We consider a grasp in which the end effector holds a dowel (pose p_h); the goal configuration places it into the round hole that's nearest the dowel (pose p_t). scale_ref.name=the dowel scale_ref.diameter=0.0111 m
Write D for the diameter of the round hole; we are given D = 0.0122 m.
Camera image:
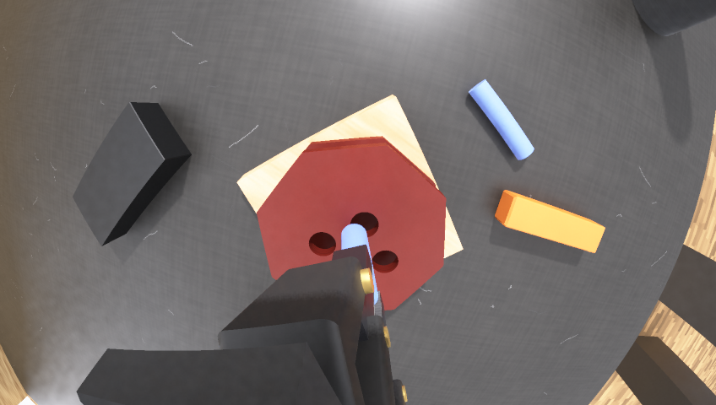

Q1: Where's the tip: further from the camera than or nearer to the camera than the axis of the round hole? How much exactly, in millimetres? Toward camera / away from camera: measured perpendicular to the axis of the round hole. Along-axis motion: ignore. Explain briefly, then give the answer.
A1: Tip at (354, 235), round hole at (364, 225)
Gap along the axis ≈ 0.5 mm
Pushed straight in, it lands at (354, 234)
Its miss has a component of 9.9 px further from the camera
Scale that way ≈ 2.09 px/mm
Offset = 9.9 / 2.09 = 4.7 mm
=> 4.7 mm further
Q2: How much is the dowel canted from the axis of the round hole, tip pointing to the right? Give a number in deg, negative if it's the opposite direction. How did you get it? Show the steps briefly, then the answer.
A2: Tip at (354, 235)
10 mm back along its center line: (355, 246)
If it were straight, that would be at (353, 246)
The difference has a component of 1.5 px to the right
At about 2.48 px/mm, that's 1.5 / 2.48 = 0.6 mm
Its rear end leans asin(0.6 / 10) = 3° that way, so its tip points to the left
=> -3
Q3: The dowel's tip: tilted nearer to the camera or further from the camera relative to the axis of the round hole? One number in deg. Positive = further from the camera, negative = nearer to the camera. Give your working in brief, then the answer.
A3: If it were straight, the dowel would be seen about 27° from end-on
It's seen about 26° from end-on
Its rear end leans 27 - 26 = 1° nearer to the camera, so its tip points further from the camera
=> 1
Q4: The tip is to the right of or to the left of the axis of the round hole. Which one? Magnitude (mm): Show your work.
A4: Tip at (354, 235), round hole at (364, 225)
Gap along the axis ≈ 0.5 mm
Pushed straight in, it lands at (354, 234)
Its miss has a component of 10.3 px to the left
Scale that way ≈ 2.33 px/mm
Offset = 10.3 / 2.33 = 4.4 mm
=> 4.4 mm left
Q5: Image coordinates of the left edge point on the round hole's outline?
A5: (350, 225)
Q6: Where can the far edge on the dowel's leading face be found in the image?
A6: (354, 246)
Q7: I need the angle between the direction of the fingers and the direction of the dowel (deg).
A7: 4
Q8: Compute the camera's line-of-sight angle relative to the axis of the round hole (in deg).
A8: 25
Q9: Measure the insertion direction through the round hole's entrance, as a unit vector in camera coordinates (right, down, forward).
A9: [0.00, -0.36, 0.93]
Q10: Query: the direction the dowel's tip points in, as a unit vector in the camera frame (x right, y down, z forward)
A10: [-0.06, -0.34, 0.94]
